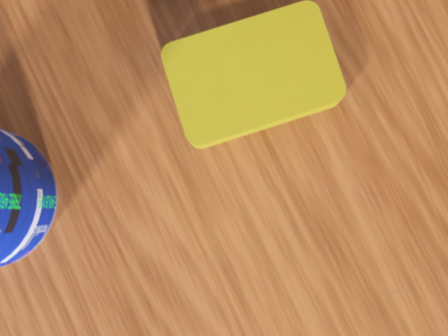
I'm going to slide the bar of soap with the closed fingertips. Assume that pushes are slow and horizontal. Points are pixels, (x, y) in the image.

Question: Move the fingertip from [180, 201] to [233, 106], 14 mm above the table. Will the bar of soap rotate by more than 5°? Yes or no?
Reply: Yes
